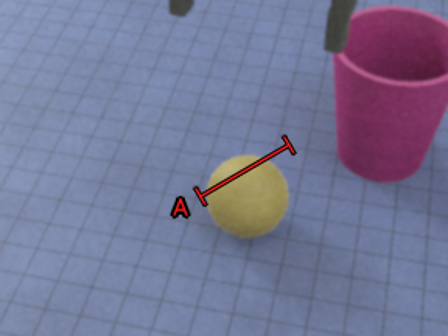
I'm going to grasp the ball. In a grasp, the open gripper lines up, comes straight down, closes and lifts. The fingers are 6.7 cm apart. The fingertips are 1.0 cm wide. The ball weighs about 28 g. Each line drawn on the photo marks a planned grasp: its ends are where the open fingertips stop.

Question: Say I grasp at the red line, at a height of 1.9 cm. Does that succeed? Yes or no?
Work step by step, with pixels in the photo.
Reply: Open fingertips: (200, 196) and (289, 145)
Way in: a finger hits the ball at (206, 196).
Answer: No
